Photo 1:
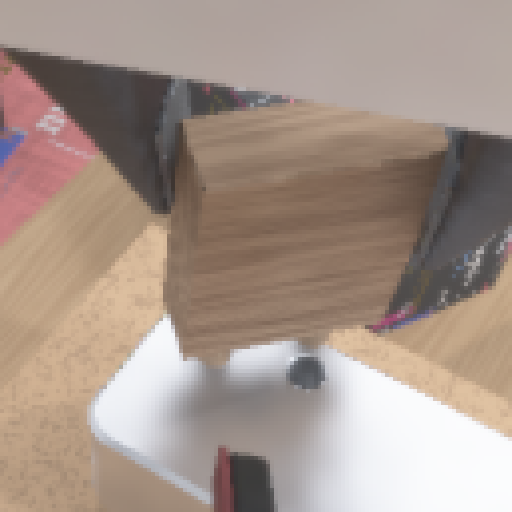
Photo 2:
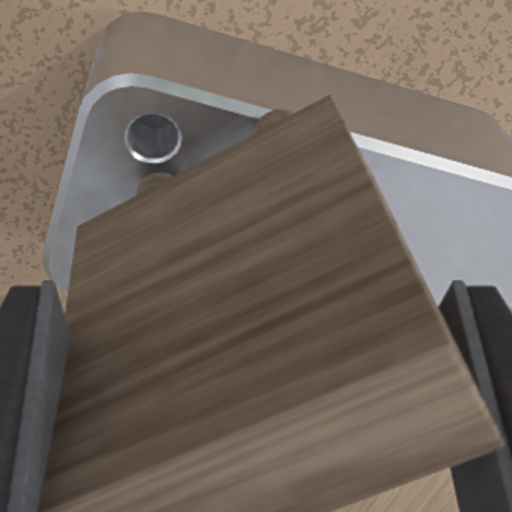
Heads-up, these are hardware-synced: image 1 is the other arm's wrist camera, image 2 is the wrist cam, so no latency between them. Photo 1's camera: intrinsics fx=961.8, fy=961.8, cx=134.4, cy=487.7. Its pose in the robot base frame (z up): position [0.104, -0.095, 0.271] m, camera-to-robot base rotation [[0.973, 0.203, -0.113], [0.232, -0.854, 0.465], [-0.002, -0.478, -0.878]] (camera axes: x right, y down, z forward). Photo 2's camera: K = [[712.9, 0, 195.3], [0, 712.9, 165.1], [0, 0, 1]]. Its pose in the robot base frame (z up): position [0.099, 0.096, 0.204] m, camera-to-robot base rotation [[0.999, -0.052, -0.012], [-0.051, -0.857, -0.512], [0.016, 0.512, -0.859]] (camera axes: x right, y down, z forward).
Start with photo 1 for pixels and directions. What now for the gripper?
Swing the grasped piece's tail end 2° left, pivoting on its tip. Twist it 48° clockwise, as seen from its tail end. Then guide it straight in.

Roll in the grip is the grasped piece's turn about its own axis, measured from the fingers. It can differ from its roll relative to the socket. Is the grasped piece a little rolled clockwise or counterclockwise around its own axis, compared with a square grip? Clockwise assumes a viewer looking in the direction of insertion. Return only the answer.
Counterclockwise

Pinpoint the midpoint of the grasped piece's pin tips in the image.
(262,344)

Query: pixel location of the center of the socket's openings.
(261,348)

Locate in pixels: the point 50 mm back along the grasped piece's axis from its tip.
(305,174)

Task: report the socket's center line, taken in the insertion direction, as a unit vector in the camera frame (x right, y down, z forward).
[0.00, 0.48, 0.88]

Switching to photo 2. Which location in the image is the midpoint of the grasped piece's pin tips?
(217,160)

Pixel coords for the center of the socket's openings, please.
(217,155)

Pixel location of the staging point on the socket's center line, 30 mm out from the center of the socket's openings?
(227,270)

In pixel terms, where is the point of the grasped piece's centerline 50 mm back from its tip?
(256,408)

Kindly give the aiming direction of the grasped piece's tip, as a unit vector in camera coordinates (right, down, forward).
[-0.06, -0.53, 0.85]

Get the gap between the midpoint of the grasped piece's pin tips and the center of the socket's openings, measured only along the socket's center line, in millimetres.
1.7 mm

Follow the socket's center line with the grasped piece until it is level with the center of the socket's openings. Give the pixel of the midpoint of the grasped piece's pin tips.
(217,155)

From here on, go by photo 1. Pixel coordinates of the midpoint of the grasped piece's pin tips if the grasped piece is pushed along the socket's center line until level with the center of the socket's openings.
(261,348)

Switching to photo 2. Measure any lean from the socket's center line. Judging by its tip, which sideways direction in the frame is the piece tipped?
Left

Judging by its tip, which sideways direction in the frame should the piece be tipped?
Right
